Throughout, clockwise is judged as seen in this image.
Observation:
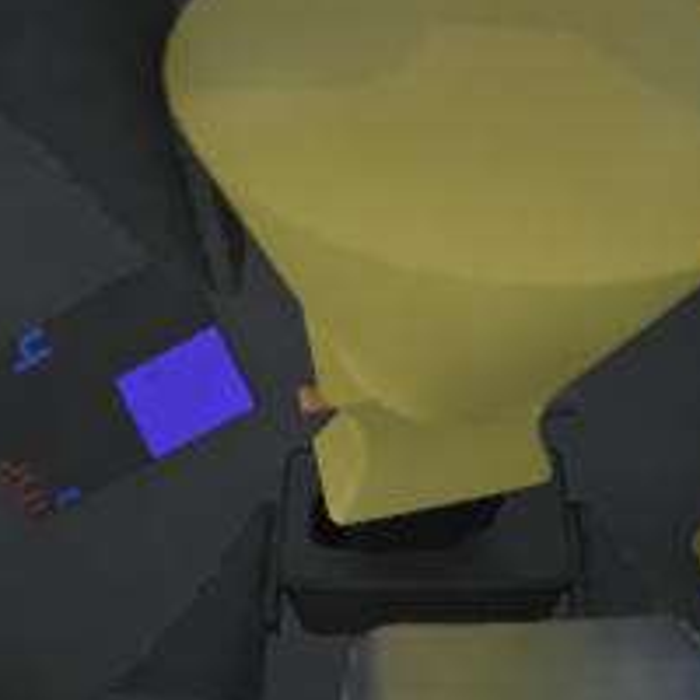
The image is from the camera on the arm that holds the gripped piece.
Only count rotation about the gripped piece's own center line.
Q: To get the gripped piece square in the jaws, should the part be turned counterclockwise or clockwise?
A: Clockwise

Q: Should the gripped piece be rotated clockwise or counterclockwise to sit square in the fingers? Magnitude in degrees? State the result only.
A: Clockwise, 14 deg
